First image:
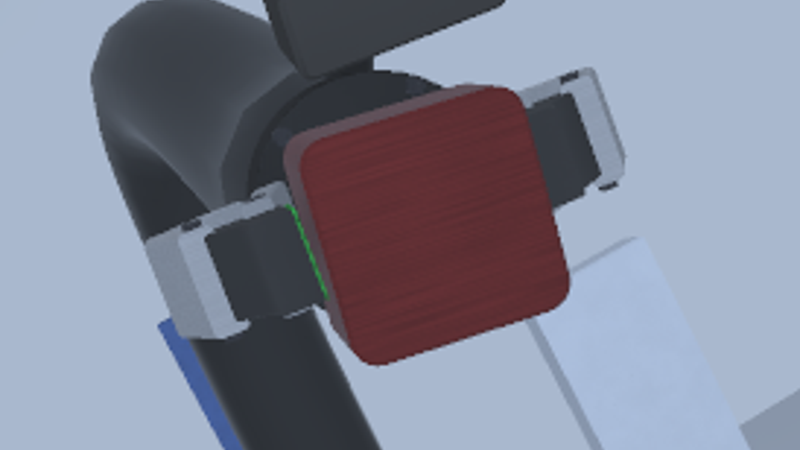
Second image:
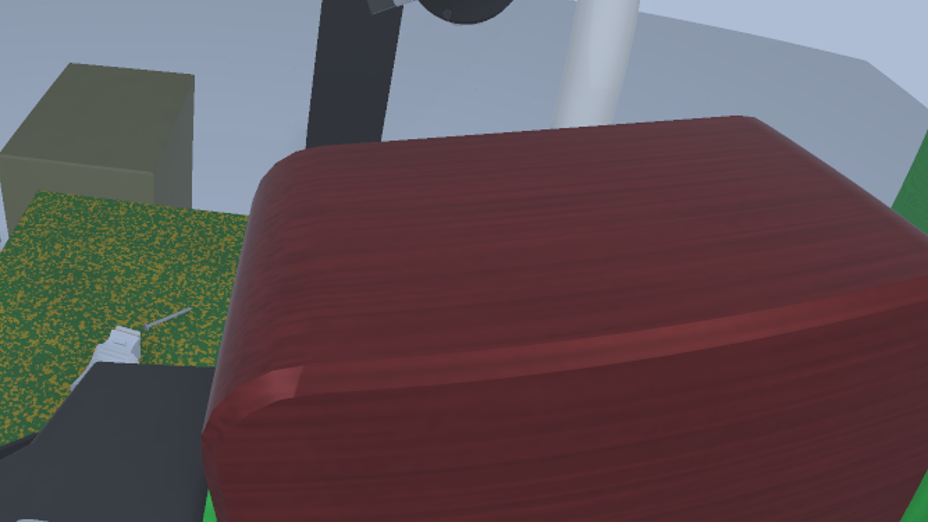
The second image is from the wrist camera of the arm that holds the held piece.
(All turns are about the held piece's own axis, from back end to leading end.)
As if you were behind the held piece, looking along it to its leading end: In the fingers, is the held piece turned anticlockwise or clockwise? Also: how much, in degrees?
4° anticlockwise
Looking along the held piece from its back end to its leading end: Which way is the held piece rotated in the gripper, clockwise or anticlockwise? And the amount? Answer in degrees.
4° anticlockwise
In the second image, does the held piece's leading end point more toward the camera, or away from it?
Away
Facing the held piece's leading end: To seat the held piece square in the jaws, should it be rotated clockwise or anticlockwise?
Anticlockwise
